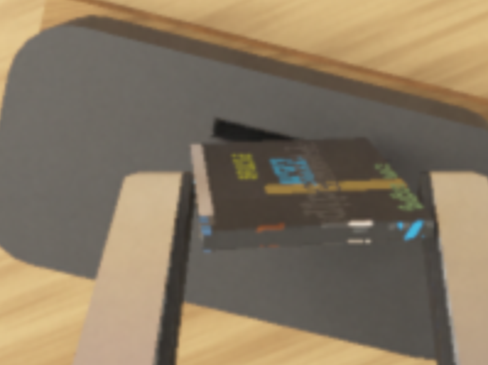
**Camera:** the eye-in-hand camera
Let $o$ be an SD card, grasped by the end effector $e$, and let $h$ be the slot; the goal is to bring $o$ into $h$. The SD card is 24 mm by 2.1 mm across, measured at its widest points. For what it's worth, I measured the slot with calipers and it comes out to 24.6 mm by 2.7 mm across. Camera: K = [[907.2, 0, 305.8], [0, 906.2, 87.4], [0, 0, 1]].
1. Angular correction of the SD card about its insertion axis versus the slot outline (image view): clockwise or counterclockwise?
clockwise

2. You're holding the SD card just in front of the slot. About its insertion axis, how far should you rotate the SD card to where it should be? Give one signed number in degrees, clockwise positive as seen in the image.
+14.5°

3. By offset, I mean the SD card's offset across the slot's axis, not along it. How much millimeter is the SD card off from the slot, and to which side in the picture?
3 mm to the left

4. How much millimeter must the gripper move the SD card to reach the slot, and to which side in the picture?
3 mm to the right

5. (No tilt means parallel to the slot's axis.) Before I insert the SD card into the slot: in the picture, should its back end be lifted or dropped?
Lifted

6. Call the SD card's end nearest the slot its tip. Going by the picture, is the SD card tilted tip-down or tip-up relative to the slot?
tip-up

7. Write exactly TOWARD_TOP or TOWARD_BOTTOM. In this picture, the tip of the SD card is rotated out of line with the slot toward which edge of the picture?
TOWARD_TOP

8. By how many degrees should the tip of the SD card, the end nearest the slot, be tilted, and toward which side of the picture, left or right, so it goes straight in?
9.1° to the right

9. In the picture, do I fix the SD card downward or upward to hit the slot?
Fix it downward in the picture.
